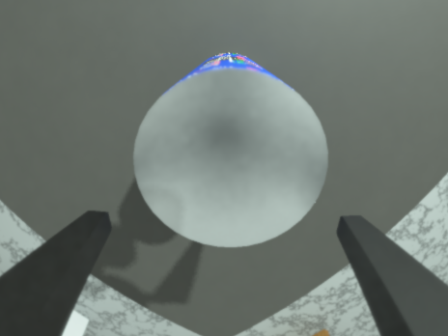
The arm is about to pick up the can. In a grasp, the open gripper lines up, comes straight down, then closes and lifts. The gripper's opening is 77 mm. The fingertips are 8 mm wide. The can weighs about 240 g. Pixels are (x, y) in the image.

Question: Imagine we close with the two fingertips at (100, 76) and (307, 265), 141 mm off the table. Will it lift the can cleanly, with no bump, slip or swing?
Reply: No.
